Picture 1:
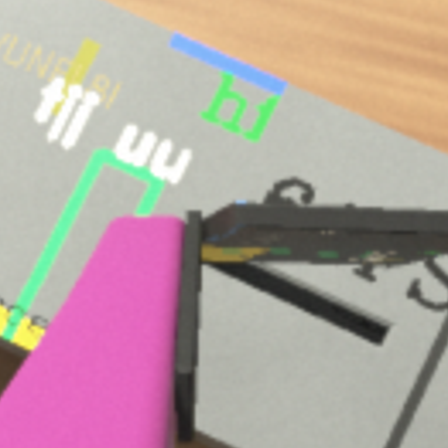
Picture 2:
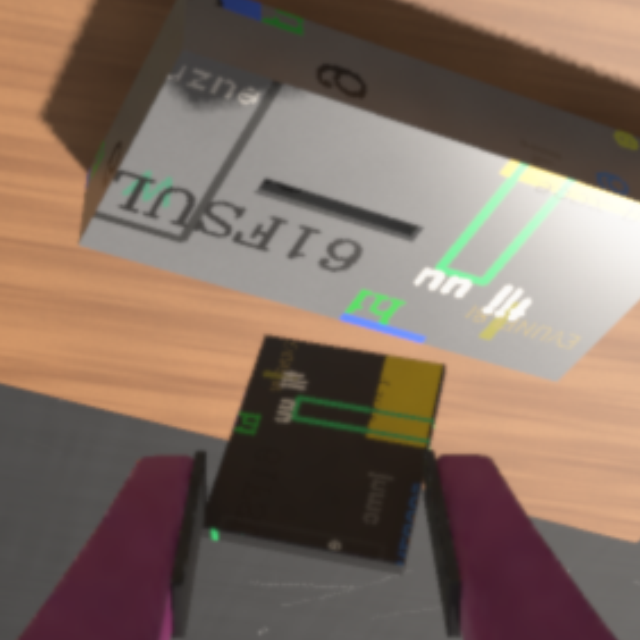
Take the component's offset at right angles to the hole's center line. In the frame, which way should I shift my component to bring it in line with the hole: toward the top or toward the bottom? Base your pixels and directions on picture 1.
top

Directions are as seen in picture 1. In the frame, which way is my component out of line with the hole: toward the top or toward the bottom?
bottom

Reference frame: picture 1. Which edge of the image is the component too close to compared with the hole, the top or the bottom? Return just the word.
bottom

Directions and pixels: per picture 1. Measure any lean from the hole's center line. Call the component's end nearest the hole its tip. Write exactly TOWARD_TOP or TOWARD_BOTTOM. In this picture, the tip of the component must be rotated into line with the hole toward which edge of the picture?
TOWARD_BOTTOM

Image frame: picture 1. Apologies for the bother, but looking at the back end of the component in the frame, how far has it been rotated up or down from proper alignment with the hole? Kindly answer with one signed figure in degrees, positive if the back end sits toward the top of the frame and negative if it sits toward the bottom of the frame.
-7°

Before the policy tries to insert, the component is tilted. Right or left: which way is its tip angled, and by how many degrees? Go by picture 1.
Left, 13 degrees

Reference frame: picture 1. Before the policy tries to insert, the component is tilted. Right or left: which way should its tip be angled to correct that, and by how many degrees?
Right, 13 degrees

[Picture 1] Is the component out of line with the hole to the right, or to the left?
left

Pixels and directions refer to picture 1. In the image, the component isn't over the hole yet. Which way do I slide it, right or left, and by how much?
Right, 1.3 mm

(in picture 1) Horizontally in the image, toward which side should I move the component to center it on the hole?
The right.

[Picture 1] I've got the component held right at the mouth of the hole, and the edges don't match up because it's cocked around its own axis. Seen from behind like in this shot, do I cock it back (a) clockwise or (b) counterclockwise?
a
